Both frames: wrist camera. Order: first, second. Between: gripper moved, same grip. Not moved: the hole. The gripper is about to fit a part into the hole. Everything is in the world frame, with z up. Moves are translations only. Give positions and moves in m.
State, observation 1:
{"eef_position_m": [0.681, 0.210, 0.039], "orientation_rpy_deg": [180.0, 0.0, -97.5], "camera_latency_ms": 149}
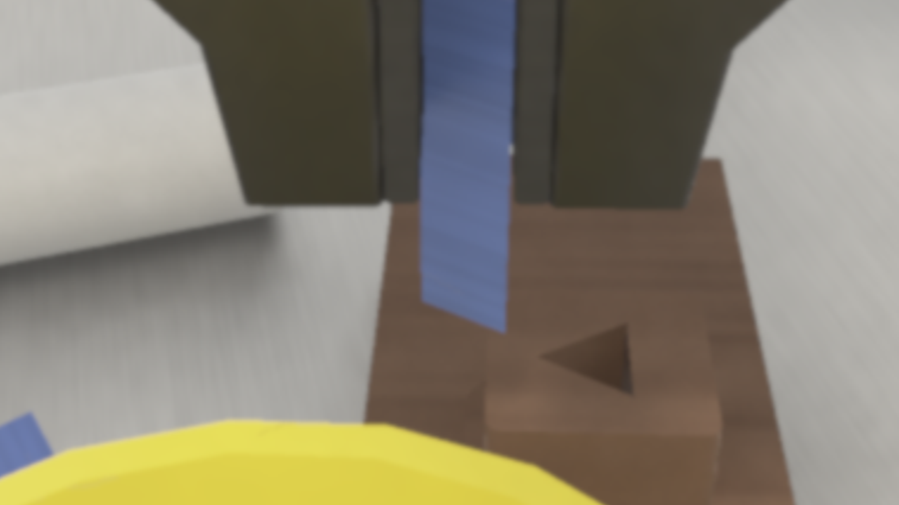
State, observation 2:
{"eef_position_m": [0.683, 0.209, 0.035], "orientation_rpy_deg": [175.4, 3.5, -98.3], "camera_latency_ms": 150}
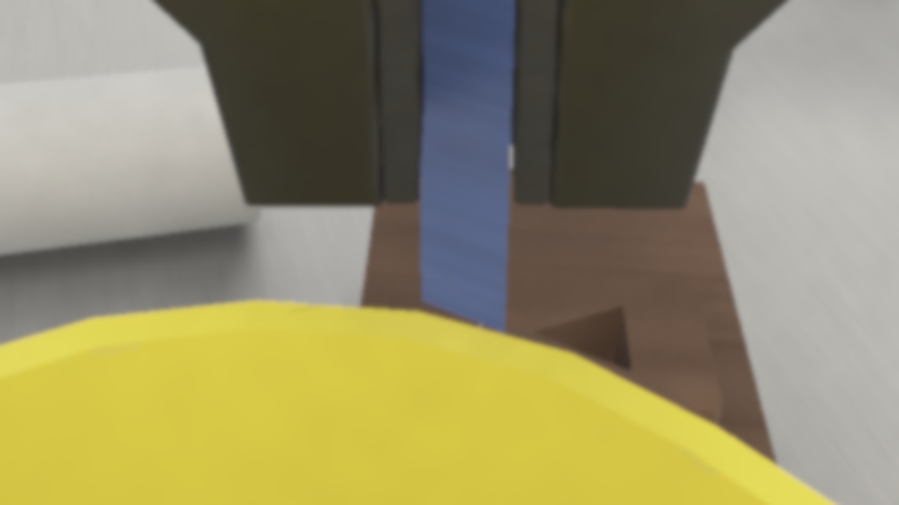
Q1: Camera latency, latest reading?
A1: 150 ms
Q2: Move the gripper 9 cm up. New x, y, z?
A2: [0.683, 0.209, 0.125]
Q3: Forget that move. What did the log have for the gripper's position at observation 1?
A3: [0.681, 0.210, 0.039]
